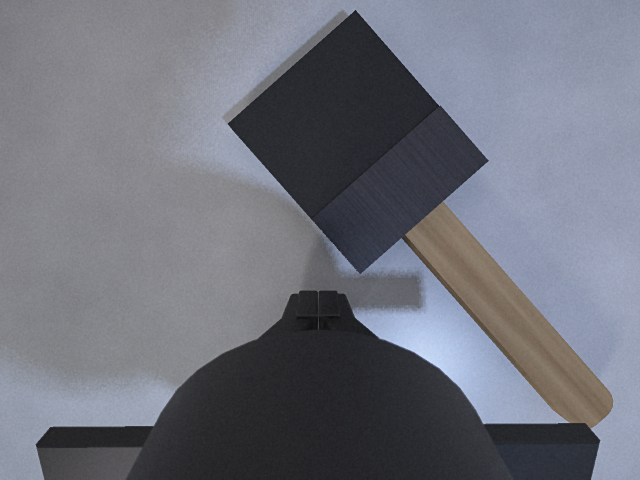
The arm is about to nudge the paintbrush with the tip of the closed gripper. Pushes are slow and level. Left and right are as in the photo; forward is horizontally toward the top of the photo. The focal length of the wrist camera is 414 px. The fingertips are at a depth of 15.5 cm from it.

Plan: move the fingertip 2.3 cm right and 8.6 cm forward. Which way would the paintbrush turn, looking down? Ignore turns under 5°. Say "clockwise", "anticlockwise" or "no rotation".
clockwise

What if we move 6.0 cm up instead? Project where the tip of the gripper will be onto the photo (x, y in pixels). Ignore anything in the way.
[318, 363]

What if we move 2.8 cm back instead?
[319, 388]
